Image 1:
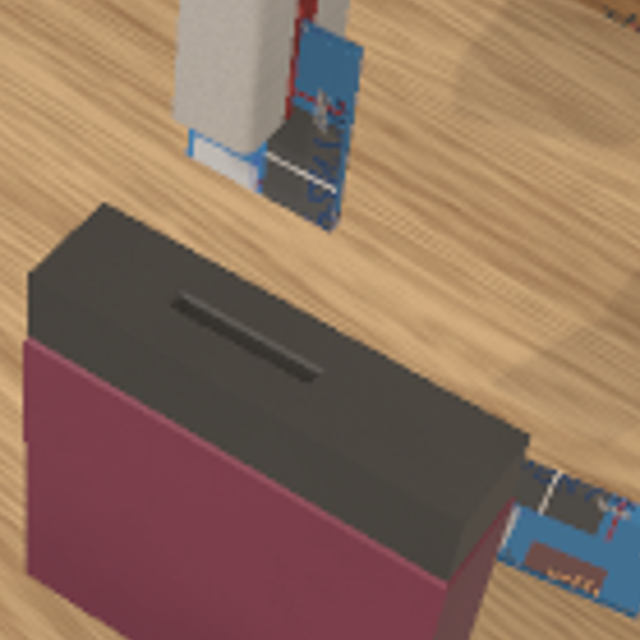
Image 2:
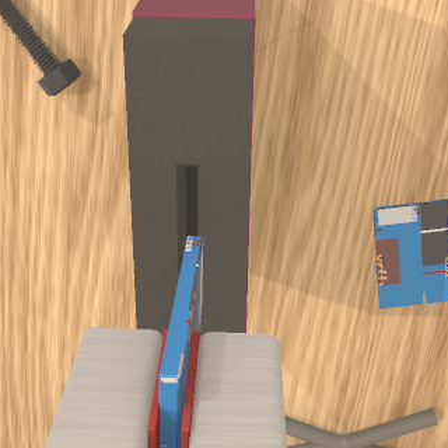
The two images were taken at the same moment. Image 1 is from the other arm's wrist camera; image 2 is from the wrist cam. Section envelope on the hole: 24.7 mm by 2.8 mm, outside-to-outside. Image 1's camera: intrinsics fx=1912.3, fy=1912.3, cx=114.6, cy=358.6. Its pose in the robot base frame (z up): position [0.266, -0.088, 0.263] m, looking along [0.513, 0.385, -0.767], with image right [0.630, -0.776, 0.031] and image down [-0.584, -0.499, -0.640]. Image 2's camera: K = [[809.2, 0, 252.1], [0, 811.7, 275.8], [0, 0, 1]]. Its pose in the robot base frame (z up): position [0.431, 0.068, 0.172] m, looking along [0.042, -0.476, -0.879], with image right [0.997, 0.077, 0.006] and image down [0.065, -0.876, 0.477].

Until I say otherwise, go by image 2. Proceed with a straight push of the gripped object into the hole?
Not yet. Move the gripped object 2.2 mm left and 1.8 mm farther from the camera. Then slide it straight in.
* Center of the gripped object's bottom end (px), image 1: (261, 190)
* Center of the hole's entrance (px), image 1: (244, 337)
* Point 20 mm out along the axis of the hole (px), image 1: (256, 245)
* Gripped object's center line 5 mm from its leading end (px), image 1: (264, 164)
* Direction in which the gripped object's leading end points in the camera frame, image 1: [-0.01, 0.63, 0.78]
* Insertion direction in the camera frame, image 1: [-0.03, 0.64, 0.77]
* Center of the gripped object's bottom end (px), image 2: (194, 314)
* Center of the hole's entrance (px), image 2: (189, 236)
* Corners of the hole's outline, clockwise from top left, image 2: (180, 167), (197, 167), (197, 299), (182, 298)
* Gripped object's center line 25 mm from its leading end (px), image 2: (176, 428)
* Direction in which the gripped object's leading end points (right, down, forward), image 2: [0.02, -0.47, 0.88]
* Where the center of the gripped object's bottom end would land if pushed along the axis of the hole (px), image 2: (203, 228)
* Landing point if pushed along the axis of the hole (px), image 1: (244, 322)
